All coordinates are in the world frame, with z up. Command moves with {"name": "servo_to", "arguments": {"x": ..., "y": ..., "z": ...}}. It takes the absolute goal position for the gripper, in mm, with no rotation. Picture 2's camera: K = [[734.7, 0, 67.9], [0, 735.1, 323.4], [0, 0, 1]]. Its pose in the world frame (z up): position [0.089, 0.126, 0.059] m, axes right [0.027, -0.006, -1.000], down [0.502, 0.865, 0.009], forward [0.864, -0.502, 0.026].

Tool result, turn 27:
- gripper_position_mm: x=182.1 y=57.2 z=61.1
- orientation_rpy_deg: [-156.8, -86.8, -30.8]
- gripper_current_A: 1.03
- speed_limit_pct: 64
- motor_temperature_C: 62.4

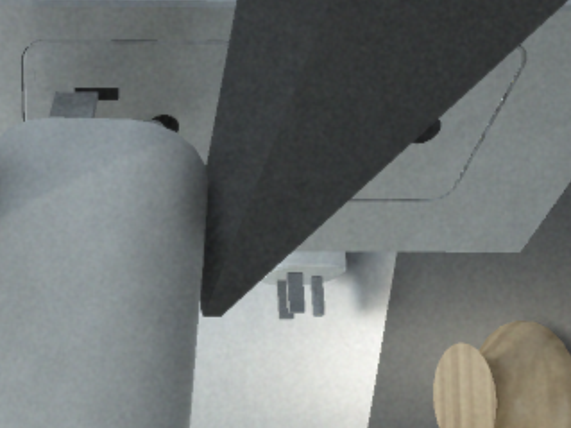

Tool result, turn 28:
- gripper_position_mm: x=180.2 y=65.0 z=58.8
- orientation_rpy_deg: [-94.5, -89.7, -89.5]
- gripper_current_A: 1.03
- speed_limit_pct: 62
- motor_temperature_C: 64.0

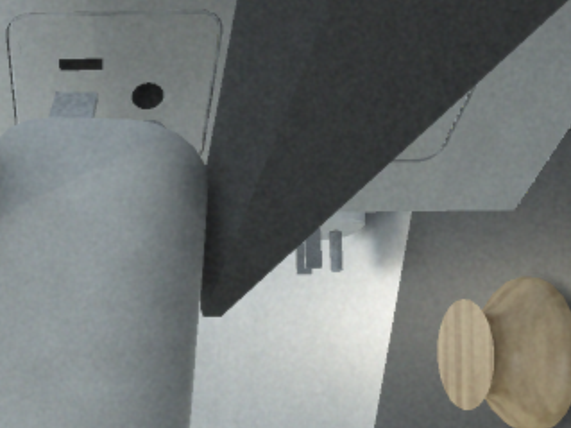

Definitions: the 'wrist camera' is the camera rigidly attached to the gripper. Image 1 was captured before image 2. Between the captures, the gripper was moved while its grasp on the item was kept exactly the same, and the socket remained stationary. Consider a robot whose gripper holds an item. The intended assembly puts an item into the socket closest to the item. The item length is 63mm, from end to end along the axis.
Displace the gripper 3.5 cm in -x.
{"name": "servo_to", "arguments": {"x": 145.2, "y": 65.0, "z": 58.8}}
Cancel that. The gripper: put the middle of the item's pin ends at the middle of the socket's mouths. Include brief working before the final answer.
Now at x=180.2 y=65.0 z=58.8
Move by x=3.1 y=-10.5 z=-0.1
x: 180.2 + 3.1 = 183.3
y: 65.0 - 10.5 = 54.5
z: 58.8 - 0.1 = 58.7
Answer: {"name": "servo_to", "arguments": {"x": 183.3, "y": 54.5, "z": 58.7}}
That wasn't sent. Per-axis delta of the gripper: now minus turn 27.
x=-1.9 y=7.8 z=-2.3
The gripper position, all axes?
x=180.2 y=65.0 z=58.8
